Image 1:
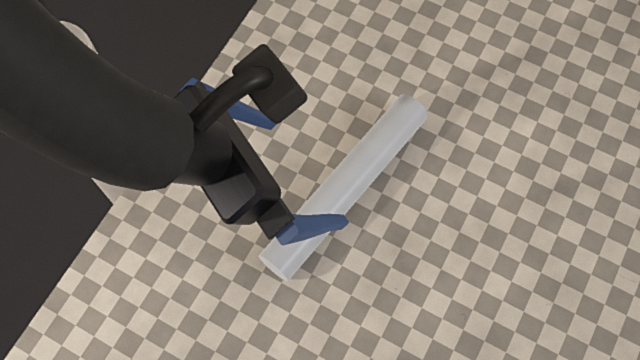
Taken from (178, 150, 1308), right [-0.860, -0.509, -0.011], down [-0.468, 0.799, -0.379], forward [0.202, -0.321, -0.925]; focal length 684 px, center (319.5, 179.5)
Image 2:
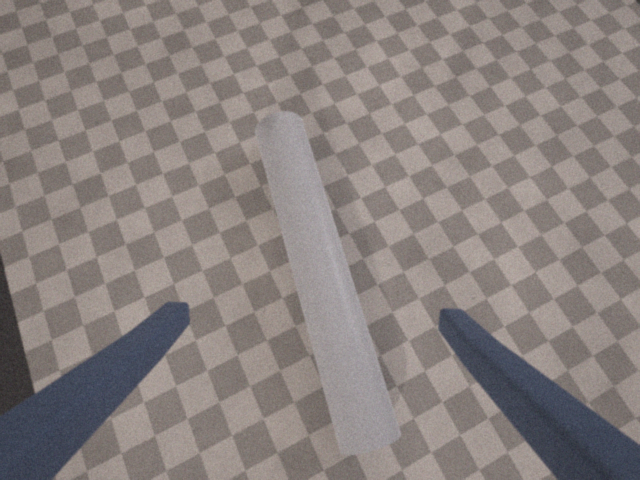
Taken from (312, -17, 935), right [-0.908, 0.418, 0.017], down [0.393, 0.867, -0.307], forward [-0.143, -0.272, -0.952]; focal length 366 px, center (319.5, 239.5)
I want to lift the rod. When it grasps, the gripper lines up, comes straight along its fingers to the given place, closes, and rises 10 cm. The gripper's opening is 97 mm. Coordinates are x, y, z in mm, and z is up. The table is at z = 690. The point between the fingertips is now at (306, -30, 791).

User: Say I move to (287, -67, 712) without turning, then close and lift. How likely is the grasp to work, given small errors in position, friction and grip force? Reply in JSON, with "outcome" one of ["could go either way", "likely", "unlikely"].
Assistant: {"outcome": "could go either way"}

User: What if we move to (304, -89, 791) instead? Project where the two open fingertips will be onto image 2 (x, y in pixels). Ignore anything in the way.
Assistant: (149, 186) and (373, 192)

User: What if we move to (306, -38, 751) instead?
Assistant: (209, 308) and (404, 312)
